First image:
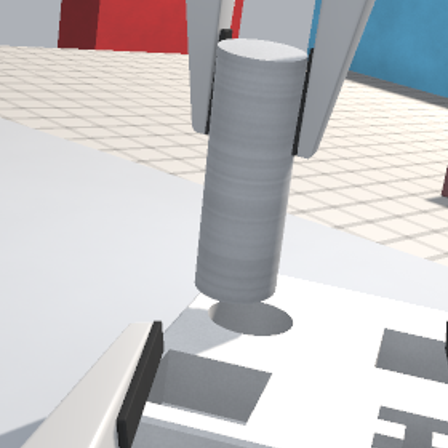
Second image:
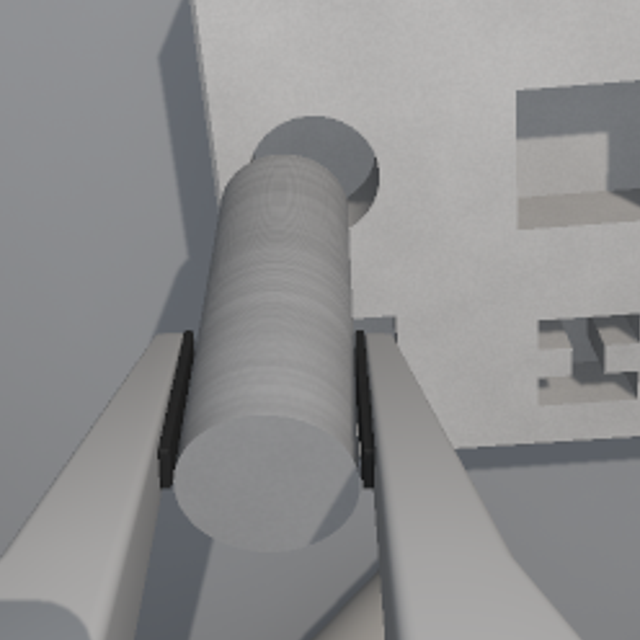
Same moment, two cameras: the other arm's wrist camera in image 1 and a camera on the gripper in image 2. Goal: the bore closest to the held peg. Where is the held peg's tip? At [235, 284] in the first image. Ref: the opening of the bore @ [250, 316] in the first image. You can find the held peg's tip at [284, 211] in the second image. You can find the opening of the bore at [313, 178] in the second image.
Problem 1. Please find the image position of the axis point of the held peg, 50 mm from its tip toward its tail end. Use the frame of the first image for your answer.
[254, 120]
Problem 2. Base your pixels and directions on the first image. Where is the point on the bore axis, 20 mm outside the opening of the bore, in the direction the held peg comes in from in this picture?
[261, 253]
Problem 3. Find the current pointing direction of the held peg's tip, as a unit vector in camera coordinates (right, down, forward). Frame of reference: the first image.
[-0.15, 0.92, 0.37]
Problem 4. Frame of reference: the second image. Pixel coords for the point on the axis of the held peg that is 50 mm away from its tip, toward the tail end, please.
[273, 387]
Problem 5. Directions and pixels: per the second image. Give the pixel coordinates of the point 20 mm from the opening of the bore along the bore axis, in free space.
[313, 221]
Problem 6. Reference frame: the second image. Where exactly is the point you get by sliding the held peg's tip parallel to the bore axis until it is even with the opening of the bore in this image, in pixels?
[286, 190]
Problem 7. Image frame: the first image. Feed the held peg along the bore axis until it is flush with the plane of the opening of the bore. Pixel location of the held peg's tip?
[230, 315]
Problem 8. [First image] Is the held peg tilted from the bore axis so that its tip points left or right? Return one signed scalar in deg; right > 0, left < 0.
1.8
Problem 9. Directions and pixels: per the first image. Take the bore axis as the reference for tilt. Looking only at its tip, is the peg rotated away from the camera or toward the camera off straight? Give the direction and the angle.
Away from the camera, 6.1°
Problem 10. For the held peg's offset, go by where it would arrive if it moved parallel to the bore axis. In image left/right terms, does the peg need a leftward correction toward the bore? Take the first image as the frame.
No
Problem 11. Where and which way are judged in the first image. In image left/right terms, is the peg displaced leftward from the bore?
Yes
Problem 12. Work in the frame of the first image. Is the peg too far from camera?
No
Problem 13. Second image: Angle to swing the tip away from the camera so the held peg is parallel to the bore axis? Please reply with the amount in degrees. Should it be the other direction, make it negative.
6.4
